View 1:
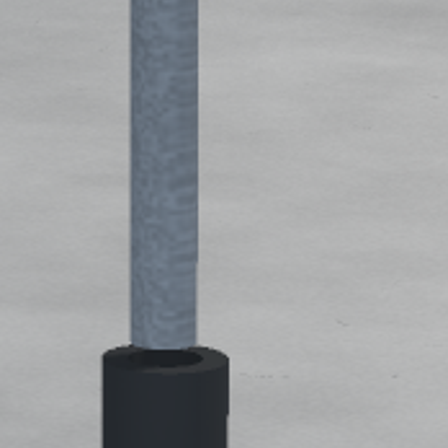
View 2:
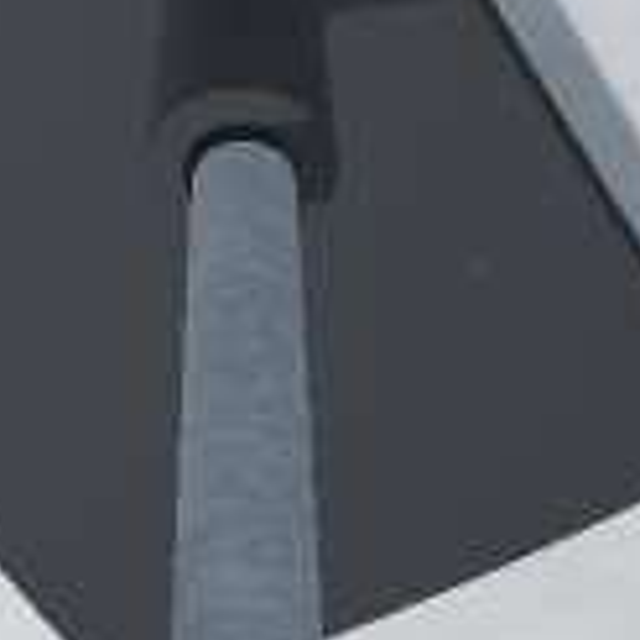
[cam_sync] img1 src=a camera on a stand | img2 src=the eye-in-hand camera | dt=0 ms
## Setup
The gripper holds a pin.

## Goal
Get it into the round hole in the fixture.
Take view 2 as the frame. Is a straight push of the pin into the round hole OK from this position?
Yes. It's lined up and straight, so push it straight in.
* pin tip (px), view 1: (163,341)
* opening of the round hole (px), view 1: (165,358)
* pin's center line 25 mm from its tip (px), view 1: (164,38)
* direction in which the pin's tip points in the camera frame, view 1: [-0.04, 0.95, 0.32]
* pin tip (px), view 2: (243,184)
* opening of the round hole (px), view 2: (241,171)
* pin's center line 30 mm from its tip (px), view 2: (246,546)
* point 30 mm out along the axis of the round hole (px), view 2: (238,524)
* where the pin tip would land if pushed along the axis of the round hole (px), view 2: (243,172)
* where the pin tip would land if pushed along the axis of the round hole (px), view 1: (163,358)
